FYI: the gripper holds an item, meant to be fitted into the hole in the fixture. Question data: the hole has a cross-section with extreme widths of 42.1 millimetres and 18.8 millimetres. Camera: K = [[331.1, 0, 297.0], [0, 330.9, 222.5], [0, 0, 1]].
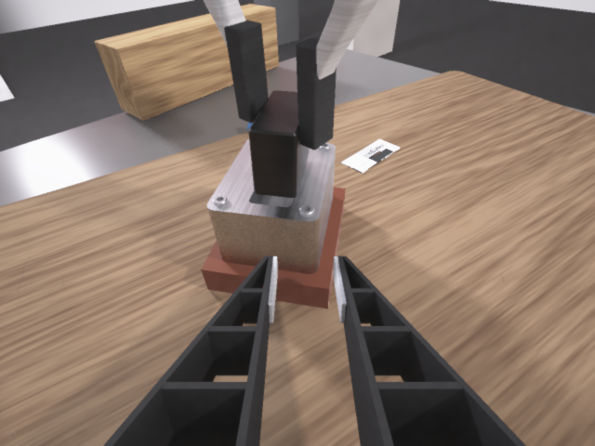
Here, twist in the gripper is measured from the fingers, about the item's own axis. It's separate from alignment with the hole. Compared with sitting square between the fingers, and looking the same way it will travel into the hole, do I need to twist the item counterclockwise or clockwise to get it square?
clockwise

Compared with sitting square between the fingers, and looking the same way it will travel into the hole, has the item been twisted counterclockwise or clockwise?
counterclockwise

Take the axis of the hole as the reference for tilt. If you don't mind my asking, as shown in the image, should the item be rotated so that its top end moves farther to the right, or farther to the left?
Its top end should move 2° farther to the left.

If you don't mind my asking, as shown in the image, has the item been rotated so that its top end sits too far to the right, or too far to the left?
Its top end sits 2° too far to the right.

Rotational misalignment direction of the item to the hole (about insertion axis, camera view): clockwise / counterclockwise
counterclockwise

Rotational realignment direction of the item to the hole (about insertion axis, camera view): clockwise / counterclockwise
clockwise

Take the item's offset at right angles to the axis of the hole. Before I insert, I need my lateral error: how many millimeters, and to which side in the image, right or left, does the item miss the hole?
1.8 mm, right

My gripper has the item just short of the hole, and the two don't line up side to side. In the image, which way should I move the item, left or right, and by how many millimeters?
Left, 1.8 mm

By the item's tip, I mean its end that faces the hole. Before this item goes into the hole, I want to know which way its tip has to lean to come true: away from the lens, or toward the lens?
Away from the lens

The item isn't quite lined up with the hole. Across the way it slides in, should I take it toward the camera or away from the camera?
away

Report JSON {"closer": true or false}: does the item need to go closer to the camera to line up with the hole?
{"closer": false}

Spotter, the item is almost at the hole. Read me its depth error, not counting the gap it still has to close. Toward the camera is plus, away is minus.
+1.6 mm
